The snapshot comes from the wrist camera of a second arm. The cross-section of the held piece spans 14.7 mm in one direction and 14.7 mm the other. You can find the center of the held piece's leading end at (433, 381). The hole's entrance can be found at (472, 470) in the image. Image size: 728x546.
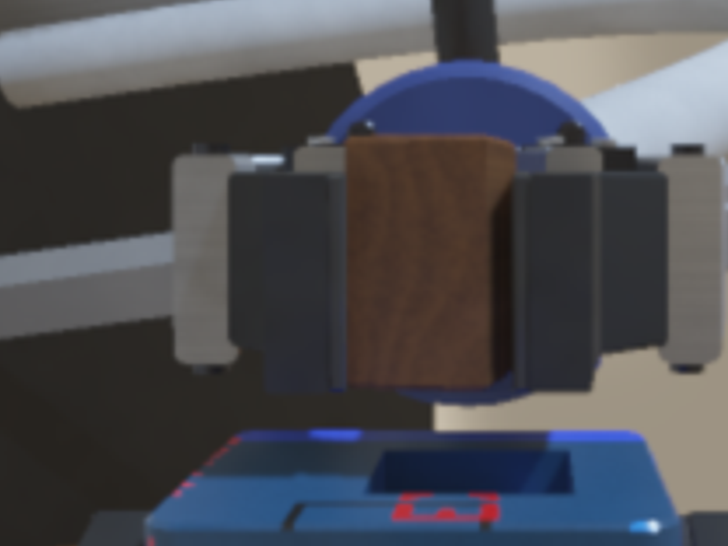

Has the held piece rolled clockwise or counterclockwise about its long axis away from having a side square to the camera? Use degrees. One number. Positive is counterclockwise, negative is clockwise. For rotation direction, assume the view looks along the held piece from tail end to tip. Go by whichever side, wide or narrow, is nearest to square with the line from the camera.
-15
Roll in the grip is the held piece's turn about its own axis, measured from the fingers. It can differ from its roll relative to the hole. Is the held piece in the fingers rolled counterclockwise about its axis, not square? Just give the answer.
no
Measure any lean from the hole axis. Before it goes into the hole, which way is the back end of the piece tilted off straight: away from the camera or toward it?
The back end is tilted 2° away from the camera.
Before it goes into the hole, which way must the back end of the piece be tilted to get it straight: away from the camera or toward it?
The back end must be tilted 2° toward the camera.
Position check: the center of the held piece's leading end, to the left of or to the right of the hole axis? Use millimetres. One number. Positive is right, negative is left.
-4
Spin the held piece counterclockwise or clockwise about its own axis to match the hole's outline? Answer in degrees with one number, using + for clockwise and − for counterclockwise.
-11
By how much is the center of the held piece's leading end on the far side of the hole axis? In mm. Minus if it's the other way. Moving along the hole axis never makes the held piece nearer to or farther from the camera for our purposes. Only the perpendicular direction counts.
+2
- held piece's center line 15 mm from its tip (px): (433, 240)
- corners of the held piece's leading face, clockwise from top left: (352, 388), (391, 372), (509, 375), (481, 392)
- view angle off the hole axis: 77°
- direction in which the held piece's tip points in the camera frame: [0.00, 1.00, -0.01]
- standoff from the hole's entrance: 9 mm
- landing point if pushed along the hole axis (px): (433, 465)
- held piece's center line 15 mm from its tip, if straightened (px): (433, 240)
